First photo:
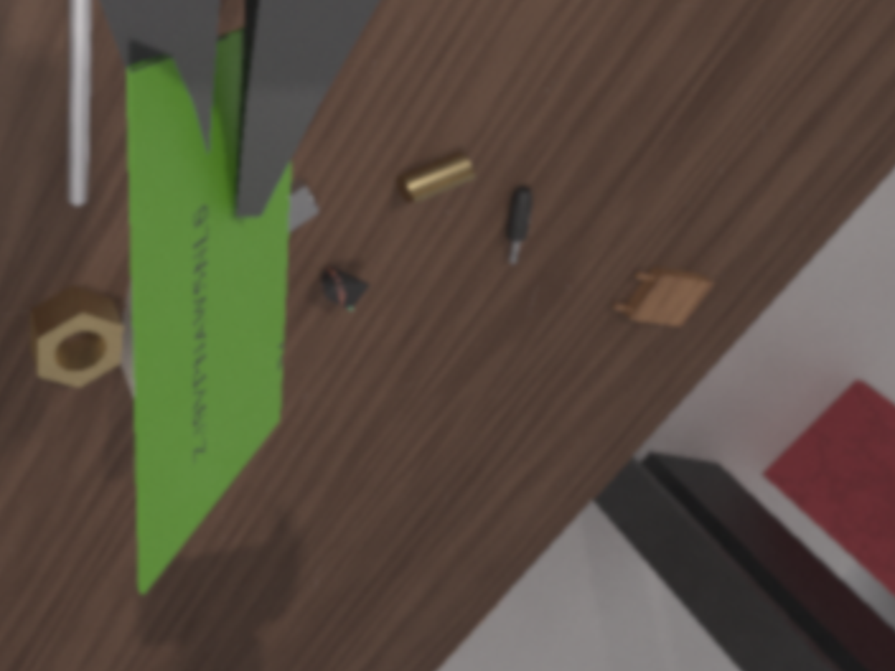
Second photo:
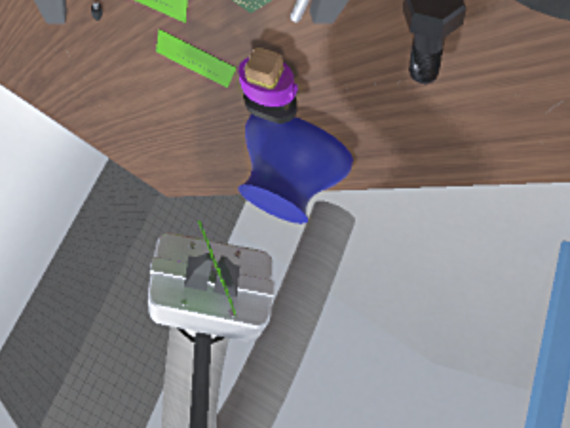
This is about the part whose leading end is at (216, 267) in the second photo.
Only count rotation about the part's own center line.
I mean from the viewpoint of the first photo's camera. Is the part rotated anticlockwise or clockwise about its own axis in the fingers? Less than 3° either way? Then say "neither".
Clockwise
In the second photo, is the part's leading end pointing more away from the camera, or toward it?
Toward
